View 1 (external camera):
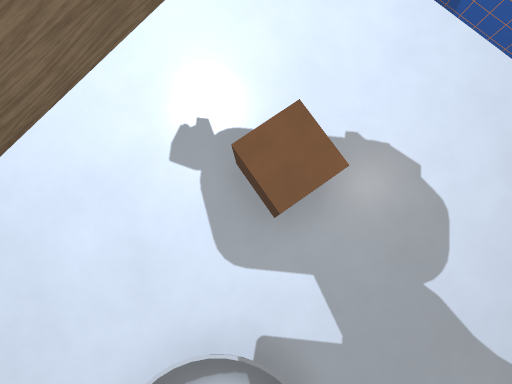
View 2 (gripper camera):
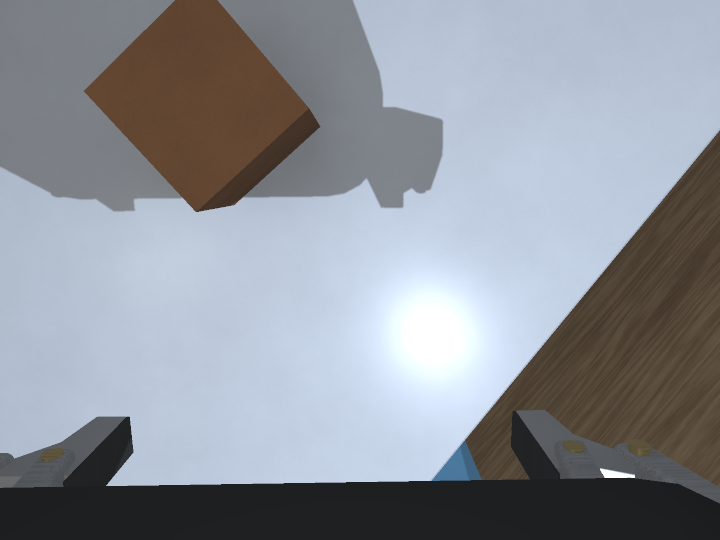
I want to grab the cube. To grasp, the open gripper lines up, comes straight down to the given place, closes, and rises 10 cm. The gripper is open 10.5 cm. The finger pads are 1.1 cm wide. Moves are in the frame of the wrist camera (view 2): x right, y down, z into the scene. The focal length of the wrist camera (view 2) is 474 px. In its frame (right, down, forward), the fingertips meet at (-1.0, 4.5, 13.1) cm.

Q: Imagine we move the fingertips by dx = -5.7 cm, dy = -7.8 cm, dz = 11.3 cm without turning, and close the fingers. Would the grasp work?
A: No.

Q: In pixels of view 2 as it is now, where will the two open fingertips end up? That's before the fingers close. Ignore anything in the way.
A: (126, 207) and (330, 204)
